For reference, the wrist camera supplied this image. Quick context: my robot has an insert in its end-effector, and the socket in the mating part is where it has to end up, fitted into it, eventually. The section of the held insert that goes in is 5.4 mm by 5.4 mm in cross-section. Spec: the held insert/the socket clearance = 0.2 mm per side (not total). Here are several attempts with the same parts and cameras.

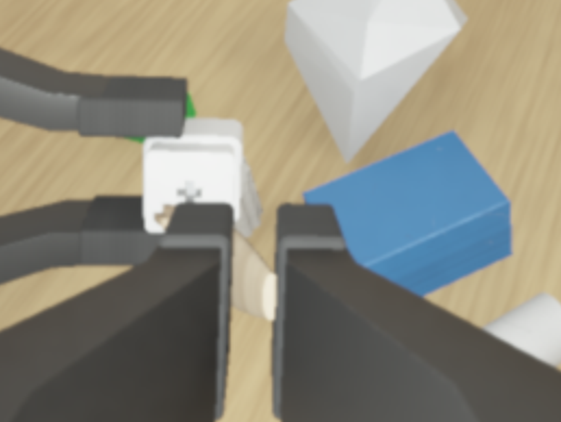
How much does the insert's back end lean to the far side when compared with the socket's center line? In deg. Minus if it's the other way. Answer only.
-16
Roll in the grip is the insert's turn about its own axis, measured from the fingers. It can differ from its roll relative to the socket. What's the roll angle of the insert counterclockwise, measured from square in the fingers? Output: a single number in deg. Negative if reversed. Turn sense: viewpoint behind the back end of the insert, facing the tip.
1
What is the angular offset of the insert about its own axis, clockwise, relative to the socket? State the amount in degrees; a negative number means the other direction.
0
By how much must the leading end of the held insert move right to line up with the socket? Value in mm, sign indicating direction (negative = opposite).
3.7
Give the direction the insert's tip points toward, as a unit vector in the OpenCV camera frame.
[-0.43, -0.04, 0.90]

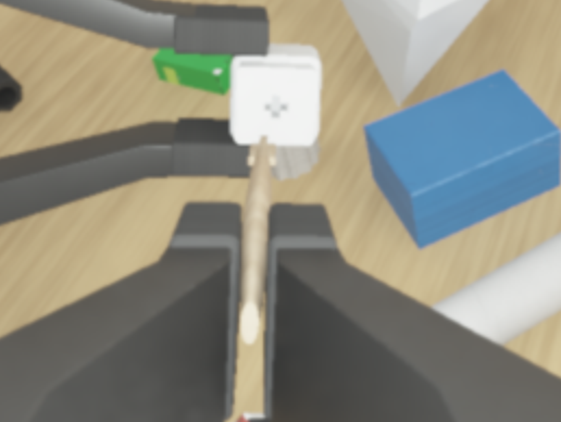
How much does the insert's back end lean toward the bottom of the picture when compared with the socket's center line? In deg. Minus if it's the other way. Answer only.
2
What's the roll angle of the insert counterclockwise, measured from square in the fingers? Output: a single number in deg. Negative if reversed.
0
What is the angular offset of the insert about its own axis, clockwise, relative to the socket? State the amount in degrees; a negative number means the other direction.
0
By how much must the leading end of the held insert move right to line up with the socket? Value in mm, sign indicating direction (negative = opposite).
3.0
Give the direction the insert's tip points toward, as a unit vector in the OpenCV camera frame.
[-0.12, -0.28, 0.95]

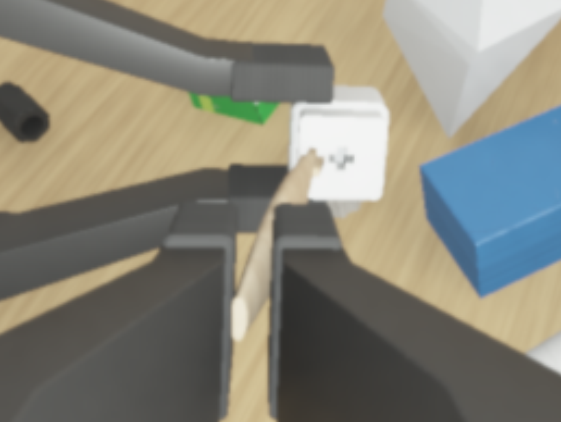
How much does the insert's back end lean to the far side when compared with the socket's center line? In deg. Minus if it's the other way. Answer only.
-3
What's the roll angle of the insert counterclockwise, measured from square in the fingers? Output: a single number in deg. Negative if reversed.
0
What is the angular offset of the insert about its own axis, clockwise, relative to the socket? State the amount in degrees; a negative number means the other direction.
0
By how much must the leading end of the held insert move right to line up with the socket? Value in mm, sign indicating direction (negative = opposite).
6.2
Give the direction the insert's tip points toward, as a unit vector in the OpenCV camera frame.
[0.04, -0.24, 0.97]
